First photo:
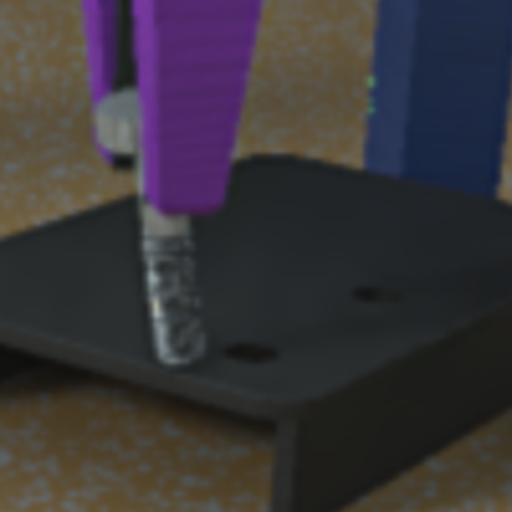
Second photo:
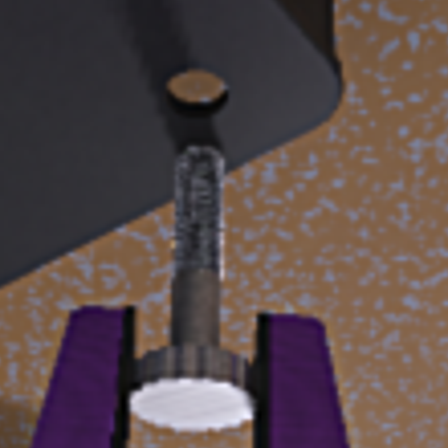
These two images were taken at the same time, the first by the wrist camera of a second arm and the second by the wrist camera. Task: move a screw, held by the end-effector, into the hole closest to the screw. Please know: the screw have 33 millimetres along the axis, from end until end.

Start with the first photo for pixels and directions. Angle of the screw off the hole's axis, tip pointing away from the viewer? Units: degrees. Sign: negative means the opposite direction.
+4

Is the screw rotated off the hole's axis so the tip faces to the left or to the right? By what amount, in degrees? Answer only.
9° right

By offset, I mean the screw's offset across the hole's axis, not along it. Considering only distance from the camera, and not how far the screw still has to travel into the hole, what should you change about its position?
Move it farther from the camera
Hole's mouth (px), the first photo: (251, 353)
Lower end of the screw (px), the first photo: (180, 354)
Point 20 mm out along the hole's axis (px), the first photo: (261, 202)
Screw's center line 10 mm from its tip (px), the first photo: (172, 281)
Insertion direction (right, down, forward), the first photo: [-0.06, 0.88, 0.46]
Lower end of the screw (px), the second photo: (200, 159)
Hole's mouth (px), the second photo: (196, 95)
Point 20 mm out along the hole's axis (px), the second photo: (189, 225)
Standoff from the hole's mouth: 0.6 mm
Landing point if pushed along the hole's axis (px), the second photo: (200, 156)
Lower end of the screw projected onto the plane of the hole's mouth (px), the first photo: (180, 358)
